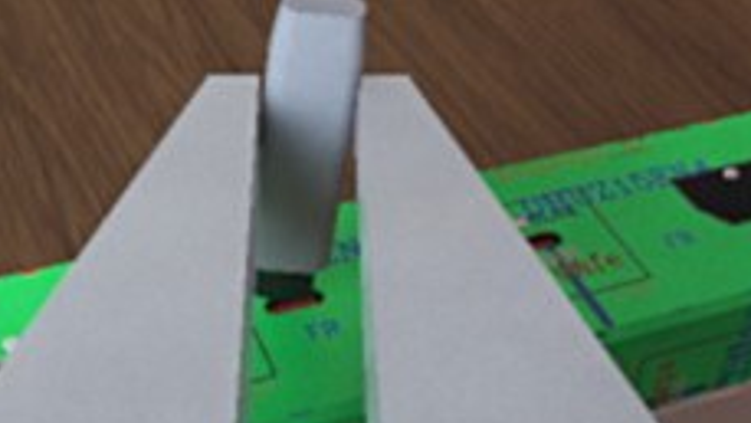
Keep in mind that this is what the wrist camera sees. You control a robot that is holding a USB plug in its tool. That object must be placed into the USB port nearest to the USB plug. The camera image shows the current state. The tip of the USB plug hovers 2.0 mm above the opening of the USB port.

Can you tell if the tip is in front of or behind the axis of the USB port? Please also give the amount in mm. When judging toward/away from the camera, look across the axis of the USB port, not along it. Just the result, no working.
in front, 1 mm
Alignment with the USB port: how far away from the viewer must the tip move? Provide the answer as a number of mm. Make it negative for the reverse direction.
1
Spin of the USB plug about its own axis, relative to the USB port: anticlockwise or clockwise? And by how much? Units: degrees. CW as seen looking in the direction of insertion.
clockwise, 21 degrees
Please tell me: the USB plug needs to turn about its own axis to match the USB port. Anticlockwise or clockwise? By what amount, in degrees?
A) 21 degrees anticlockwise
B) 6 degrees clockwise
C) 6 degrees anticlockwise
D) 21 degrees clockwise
A
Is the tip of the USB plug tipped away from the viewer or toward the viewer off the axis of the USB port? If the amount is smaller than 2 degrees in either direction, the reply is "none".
none
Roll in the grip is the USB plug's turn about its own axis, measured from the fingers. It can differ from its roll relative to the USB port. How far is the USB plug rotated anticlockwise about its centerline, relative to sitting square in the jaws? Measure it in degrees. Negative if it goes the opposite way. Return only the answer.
0
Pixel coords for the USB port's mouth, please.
(294, 301)
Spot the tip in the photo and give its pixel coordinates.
(282, 294)
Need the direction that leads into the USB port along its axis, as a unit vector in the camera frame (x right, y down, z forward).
[-0.05, 0.81, 0.59]
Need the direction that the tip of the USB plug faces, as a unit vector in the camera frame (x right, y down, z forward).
[-0.12, 0.81, 0.58]
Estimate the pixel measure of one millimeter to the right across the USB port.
7.1
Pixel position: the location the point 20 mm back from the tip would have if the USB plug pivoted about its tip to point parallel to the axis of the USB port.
(287, 184)
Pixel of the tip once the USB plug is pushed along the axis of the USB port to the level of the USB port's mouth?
(281, 304)
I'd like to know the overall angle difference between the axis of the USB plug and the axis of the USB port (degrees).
4 degrees
